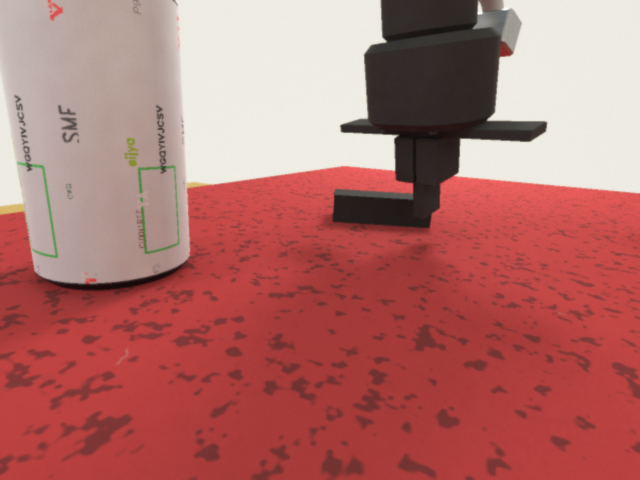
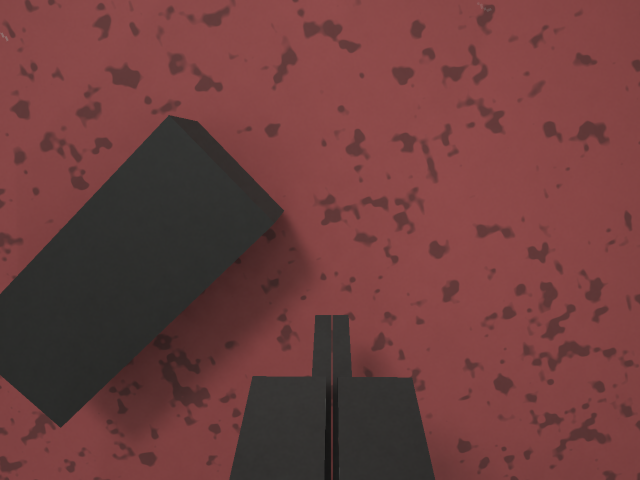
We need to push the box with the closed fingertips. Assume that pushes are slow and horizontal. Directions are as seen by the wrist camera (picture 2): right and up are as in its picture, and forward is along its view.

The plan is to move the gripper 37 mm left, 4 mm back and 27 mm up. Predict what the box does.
It slides, and turns counterclockwise by about 25° (seen from above).

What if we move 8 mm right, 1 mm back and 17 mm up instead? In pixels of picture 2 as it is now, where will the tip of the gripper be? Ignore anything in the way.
(361, 283)

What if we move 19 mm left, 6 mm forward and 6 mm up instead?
(260, 318)

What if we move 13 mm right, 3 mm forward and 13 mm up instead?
(381, 297)

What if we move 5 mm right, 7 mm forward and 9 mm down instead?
(350, 373)

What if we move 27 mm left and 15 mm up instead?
(229, 290)
